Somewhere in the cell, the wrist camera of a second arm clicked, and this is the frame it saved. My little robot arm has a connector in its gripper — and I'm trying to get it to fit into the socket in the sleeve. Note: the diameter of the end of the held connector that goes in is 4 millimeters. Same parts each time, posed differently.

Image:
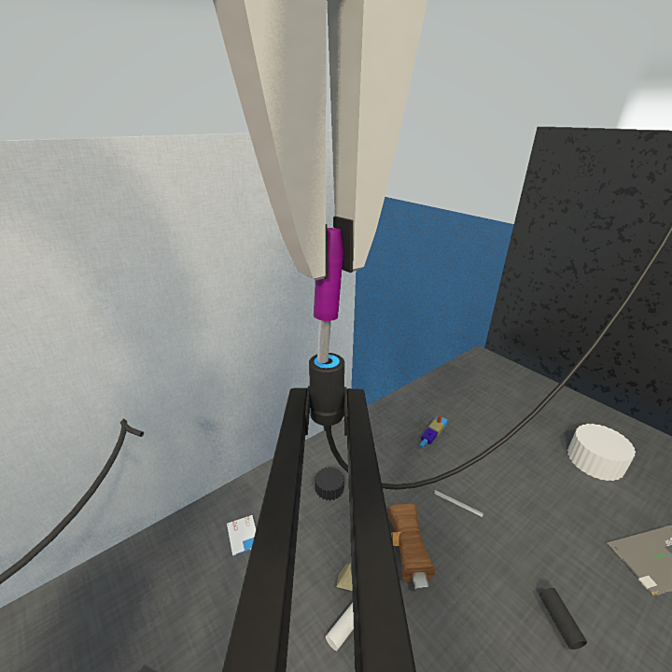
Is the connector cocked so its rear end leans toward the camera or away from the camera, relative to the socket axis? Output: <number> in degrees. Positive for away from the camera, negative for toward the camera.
2
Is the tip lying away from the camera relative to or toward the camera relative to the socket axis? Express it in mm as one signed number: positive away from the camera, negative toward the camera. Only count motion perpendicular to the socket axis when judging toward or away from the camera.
-2.9
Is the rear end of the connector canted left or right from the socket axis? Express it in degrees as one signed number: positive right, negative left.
4
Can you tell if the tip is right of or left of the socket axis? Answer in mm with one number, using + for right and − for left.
-1.5
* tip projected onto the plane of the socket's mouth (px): [322, 365]

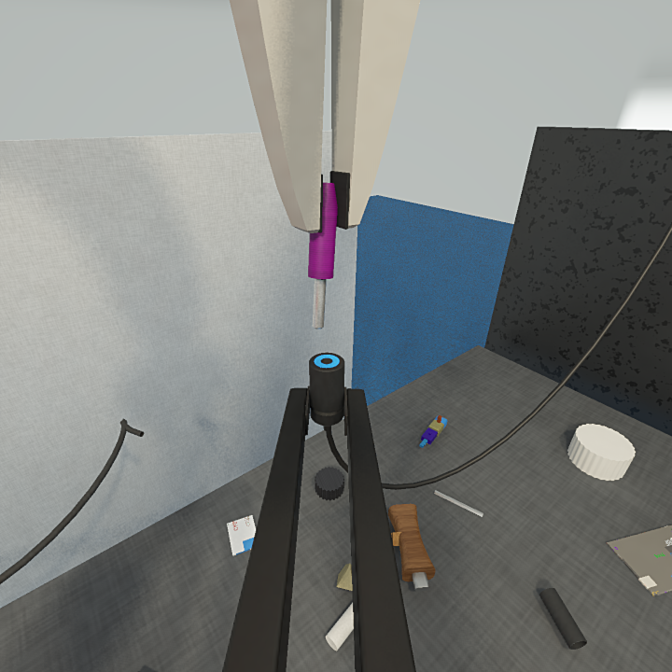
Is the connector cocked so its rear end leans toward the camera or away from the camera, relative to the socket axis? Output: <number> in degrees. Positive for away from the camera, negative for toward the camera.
10
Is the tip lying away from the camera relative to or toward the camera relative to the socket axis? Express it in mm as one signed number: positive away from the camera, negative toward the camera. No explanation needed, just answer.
-2.5
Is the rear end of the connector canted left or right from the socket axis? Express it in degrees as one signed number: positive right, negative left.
4
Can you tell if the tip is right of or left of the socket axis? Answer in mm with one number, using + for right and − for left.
-3.0
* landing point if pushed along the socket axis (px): [318, 364]

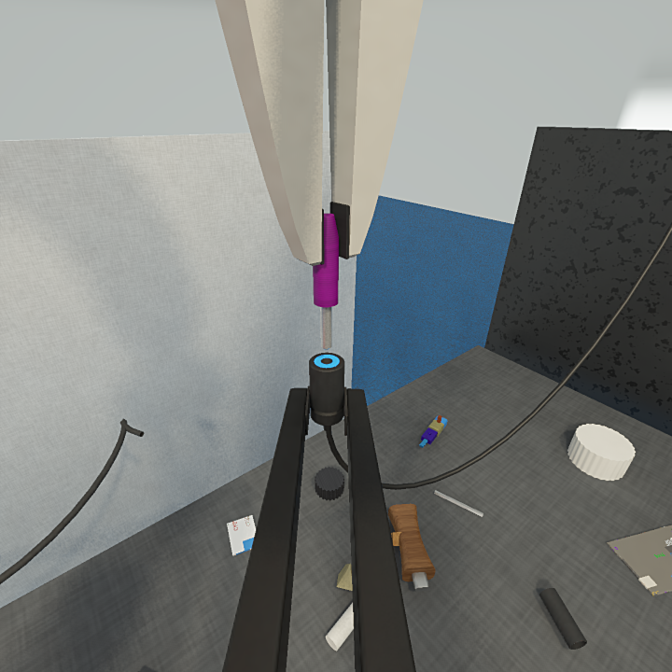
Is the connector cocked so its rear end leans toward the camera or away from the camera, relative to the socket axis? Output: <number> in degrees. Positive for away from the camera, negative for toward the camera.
0
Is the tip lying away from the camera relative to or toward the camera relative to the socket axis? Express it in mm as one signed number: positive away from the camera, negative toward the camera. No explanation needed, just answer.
0.0
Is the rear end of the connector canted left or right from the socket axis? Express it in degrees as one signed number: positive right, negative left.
0
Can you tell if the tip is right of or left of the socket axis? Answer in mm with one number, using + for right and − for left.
-0.1
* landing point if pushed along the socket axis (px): [326, 361]

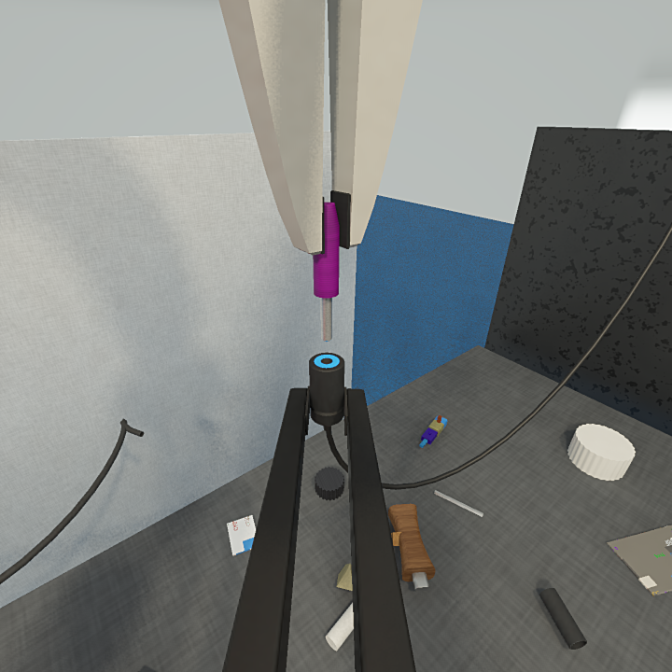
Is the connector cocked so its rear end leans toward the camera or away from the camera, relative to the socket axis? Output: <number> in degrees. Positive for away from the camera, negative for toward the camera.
0
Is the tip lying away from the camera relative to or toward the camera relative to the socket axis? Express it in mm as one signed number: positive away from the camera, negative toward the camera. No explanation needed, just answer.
0.0
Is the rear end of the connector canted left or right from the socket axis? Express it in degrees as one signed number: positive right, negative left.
0
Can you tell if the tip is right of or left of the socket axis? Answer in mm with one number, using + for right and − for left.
0.0
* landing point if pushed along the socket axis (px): [326, 361]

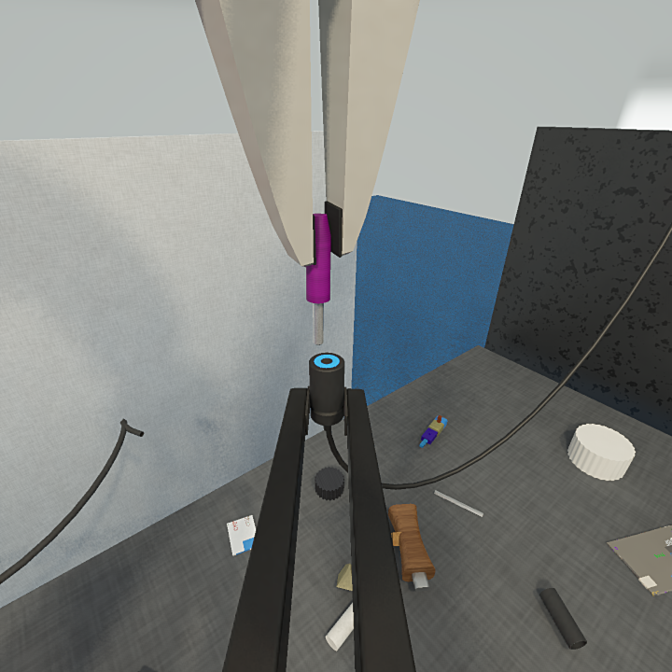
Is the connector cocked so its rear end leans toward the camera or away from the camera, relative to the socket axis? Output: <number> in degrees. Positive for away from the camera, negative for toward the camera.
2
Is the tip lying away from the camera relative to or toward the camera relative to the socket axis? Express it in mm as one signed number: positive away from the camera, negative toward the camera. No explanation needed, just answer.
5.3
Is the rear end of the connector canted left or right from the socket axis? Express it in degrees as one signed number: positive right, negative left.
1
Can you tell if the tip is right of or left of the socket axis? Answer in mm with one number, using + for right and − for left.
-3.1
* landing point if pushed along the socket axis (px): [318, 354]

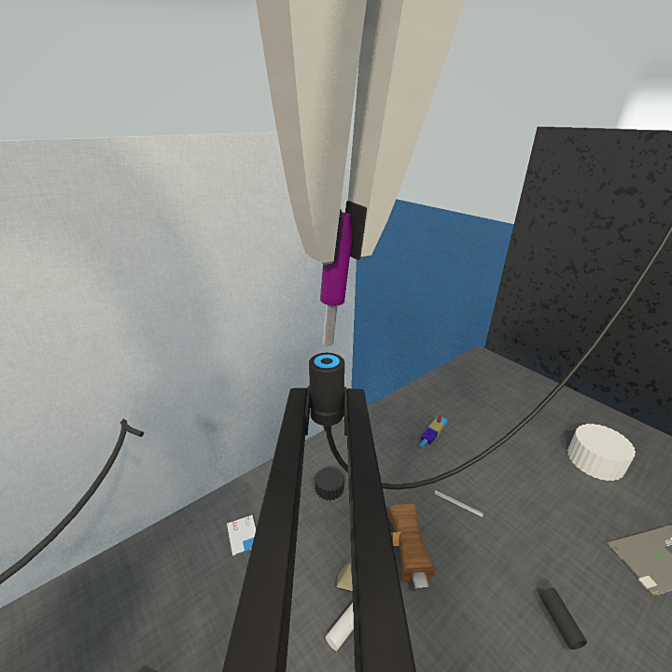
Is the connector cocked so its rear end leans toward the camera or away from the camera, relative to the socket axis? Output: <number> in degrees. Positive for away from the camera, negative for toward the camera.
-3
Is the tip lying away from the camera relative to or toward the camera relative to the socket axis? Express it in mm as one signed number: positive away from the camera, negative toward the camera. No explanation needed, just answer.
1.5
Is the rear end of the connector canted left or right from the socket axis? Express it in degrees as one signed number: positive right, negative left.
5
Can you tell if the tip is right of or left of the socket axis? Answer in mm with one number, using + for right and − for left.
0.5
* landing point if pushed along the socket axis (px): [327, 359]

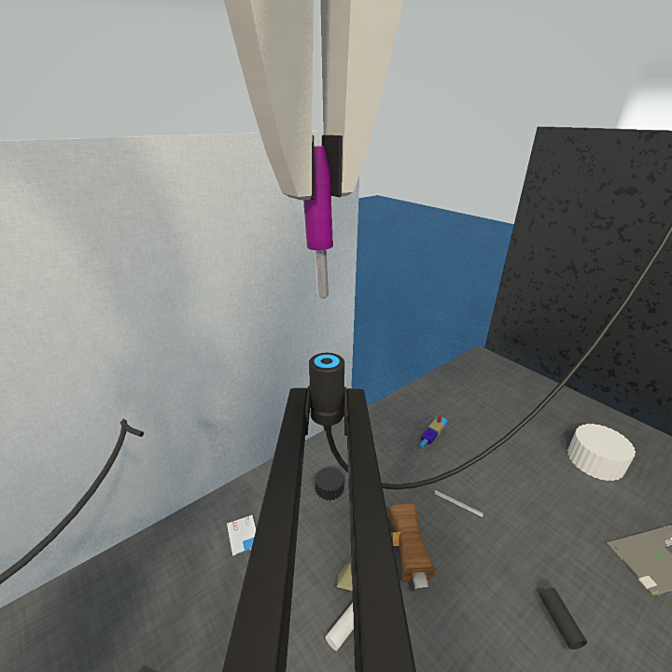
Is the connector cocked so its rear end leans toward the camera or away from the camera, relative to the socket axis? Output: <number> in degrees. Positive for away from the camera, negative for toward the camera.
-2
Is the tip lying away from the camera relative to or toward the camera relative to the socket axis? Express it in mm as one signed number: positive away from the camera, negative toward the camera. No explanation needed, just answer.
2.7
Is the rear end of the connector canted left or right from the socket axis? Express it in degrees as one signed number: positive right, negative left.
-2
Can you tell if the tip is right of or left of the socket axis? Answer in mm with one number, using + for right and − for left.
-1.1
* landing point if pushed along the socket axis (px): [323, 357]

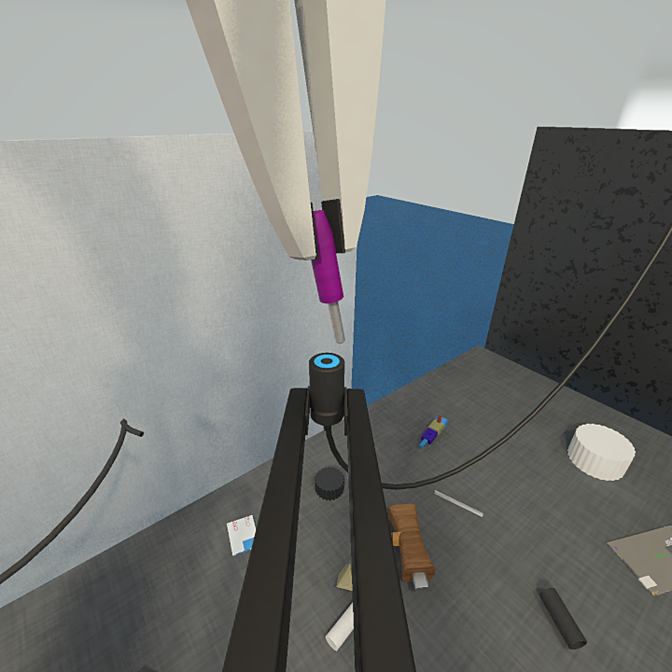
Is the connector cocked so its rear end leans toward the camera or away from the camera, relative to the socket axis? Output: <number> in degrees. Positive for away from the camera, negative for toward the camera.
-2
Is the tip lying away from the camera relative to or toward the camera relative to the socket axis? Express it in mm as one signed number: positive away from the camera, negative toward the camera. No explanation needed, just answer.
2.1
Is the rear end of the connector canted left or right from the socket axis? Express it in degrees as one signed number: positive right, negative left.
-10
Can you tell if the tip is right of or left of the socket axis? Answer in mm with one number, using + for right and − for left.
5.0
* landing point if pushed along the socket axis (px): [339, 358]
